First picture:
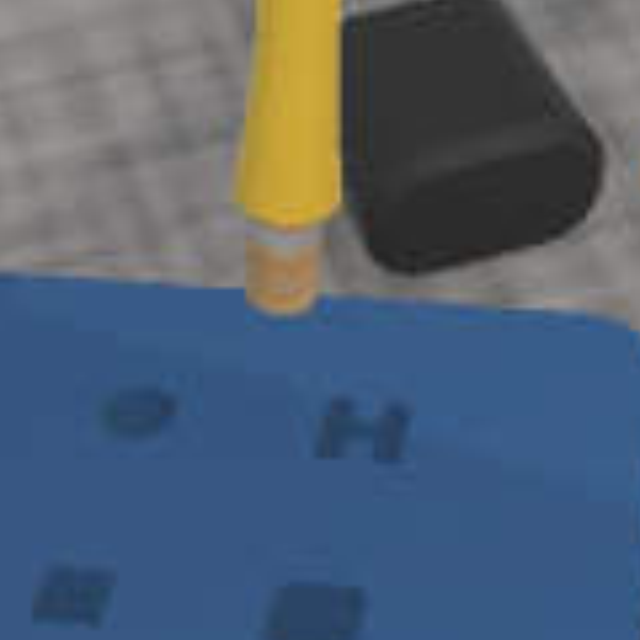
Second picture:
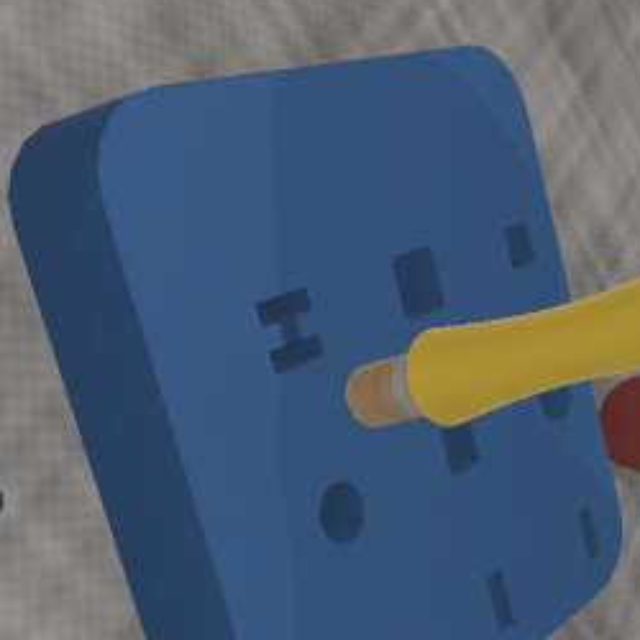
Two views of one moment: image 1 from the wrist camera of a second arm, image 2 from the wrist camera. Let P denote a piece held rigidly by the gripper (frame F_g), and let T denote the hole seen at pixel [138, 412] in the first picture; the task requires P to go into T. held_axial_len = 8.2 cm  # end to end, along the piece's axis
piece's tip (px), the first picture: (281, 294)
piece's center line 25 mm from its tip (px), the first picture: (296, 48)
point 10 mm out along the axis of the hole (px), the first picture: (123, 330)
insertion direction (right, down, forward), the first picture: [0.06, 0.71, 0.70]
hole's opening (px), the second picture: (342, 513)
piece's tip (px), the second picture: (369, 396)
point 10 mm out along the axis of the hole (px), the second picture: (410, 510)
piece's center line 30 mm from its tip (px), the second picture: (599, 336)
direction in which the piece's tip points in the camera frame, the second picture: [-0.72, 0.16, 0.67]
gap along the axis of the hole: 1.22 cm
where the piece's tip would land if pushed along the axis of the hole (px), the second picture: (284, 405)
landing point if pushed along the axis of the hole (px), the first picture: (293, 395)
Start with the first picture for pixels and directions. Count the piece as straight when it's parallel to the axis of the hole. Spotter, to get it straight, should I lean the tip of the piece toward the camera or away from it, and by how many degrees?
Away from the camera, 2.5°
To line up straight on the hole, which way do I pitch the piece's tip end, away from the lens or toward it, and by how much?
Away from the lens, 2.5°
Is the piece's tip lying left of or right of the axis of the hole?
right
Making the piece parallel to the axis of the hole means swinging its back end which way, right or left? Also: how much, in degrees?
left, 8.2°
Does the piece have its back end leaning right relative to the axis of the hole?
yes
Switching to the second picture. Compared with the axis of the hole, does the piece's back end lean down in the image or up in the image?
up
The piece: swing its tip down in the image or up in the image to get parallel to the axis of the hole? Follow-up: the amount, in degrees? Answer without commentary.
up, 5.3°
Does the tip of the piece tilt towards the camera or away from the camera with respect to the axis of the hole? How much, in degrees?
away, 6.8°
